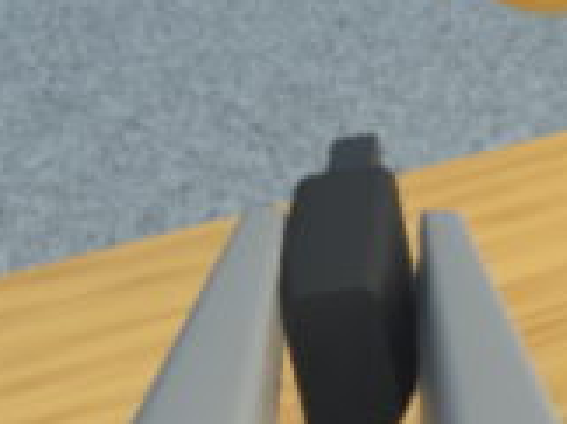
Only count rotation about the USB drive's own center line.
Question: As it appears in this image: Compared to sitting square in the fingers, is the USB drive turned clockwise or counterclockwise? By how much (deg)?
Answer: Counterclockwise, 12 deg
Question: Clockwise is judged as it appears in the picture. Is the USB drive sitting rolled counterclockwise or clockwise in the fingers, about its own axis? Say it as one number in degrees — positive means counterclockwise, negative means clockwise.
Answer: 12
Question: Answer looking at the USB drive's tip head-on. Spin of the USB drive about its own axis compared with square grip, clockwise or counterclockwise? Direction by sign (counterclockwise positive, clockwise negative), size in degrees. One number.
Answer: -12
